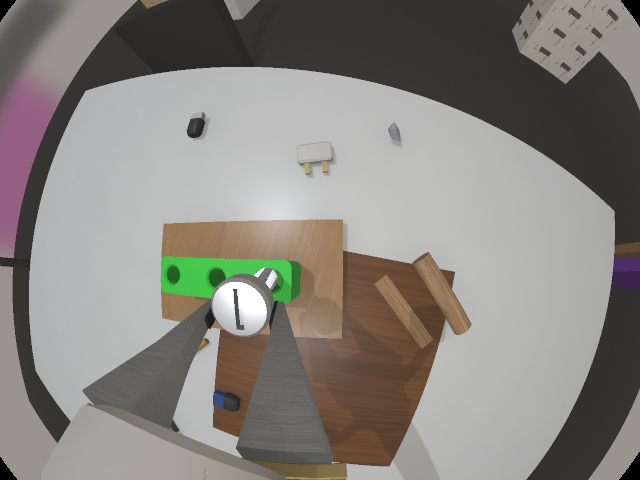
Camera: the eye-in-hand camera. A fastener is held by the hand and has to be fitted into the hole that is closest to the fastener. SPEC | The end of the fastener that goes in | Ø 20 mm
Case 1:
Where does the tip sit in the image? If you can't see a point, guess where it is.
(267, 277)
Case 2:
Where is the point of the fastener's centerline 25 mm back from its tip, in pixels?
(261, 284)
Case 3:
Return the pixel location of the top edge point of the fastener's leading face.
(265, 268)
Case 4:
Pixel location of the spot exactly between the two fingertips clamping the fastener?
(247, 304)
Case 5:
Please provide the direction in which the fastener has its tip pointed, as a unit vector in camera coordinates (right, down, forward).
[-0.01, -0.06, 1.00]
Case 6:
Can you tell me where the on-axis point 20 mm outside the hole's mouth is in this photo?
(264, 282)
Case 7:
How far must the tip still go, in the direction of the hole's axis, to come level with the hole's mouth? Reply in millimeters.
Can't tell exactly from this far: roughly 0 to 20 mm. A closer look would settle it.
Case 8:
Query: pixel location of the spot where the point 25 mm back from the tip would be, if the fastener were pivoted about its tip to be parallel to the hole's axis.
(258, 279)
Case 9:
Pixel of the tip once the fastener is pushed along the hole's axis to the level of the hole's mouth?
(268, 277)
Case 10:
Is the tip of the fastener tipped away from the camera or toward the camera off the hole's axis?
Away
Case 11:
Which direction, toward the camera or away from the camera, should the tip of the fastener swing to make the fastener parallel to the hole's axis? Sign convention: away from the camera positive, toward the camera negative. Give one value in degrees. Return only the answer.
-4
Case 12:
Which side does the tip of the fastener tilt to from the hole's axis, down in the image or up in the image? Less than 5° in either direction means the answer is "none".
Up
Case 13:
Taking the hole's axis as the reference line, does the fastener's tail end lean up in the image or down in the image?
Down
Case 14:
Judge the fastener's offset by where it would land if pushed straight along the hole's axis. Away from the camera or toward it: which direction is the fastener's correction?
Toward the camera.
